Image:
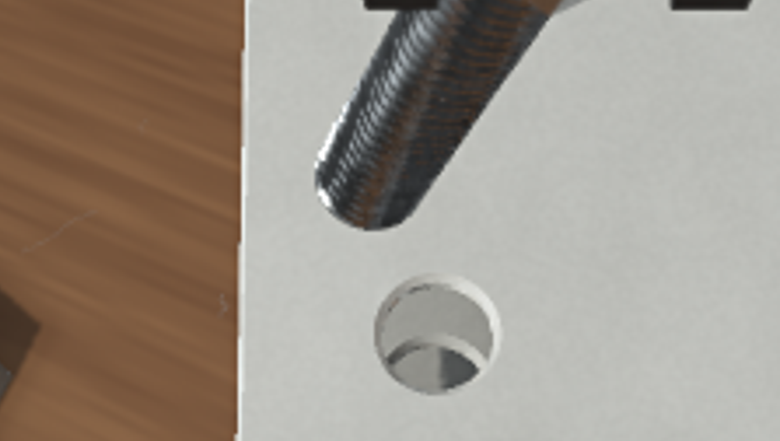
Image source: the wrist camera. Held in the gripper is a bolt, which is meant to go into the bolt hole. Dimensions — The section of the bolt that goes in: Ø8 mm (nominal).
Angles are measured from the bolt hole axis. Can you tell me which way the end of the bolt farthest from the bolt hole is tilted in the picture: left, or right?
Right

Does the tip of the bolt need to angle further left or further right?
Further right
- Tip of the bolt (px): (367, 179)
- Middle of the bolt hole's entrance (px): (437, 333)
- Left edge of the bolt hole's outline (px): (381, 334)
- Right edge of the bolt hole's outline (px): (493, 333)
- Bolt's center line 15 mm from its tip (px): (420, 96)
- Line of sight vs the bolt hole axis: 17.7 degrees
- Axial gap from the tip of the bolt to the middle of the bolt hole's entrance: 35 mm
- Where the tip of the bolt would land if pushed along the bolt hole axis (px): (374, 334)
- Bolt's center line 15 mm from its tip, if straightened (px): (364, 94)
